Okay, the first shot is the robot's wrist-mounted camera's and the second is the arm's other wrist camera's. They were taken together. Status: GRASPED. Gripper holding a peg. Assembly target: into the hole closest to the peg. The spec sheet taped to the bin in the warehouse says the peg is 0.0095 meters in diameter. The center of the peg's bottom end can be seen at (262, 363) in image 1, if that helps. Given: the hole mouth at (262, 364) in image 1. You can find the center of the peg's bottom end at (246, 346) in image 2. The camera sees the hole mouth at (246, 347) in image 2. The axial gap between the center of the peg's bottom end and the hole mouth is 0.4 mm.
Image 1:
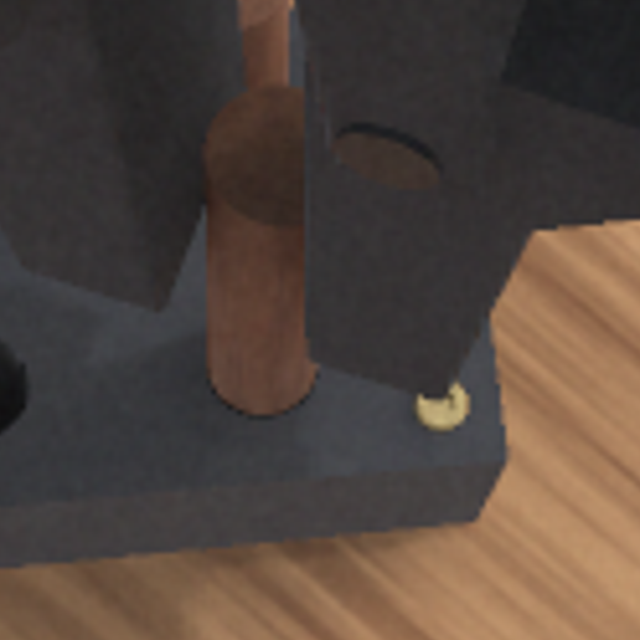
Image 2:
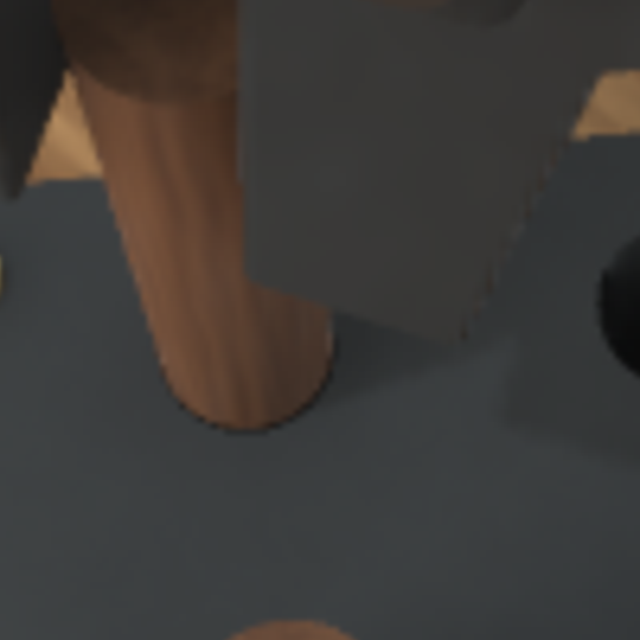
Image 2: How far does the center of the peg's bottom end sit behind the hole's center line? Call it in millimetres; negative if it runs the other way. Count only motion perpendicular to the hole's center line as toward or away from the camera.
0.0

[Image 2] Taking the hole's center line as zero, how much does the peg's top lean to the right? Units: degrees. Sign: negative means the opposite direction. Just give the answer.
-2

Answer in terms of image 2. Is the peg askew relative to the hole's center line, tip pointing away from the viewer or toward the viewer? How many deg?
1 degree toward
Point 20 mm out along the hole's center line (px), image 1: (258, 289)
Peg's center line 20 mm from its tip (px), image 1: (269, 291)
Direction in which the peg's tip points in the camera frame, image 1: [-0.19, 0.22, 0.96]
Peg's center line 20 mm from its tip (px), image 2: (221, 224)
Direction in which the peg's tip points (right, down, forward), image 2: [-0.08, 0.26, 0.96]
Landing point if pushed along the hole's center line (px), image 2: (246, 347)
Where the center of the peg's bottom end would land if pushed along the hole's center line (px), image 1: (262, 364)

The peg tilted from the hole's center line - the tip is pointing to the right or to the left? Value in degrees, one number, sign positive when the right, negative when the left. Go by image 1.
-2
